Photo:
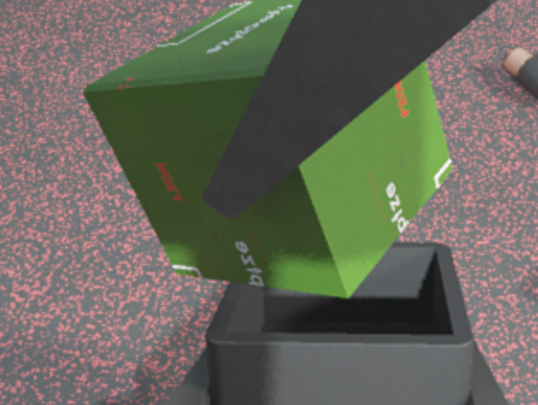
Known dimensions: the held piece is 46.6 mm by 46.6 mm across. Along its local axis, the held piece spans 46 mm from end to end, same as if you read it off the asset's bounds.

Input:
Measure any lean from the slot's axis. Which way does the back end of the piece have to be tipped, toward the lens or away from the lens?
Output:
Away from the lens
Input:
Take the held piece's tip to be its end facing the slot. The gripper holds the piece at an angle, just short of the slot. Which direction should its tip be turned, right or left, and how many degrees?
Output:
Left, 17.2 degrees
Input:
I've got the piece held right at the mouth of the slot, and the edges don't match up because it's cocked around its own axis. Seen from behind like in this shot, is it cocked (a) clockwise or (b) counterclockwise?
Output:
a
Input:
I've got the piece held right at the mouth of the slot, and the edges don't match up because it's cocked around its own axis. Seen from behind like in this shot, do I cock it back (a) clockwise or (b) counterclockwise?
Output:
b
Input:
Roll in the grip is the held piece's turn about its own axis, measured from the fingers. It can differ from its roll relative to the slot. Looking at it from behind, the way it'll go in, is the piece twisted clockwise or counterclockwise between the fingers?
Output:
clockwise
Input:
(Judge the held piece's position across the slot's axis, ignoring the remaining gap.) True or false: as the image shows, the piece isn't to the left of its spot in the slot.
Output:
False
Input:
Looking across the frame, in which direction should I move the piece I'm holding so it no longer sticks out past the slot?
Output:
To the right.
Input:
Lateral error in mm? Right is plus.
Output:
-6 mm
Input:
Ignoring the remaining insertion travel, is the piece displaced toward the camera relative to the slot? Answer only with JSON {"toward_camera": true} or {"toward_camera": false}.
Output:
{"toward_camera": true}
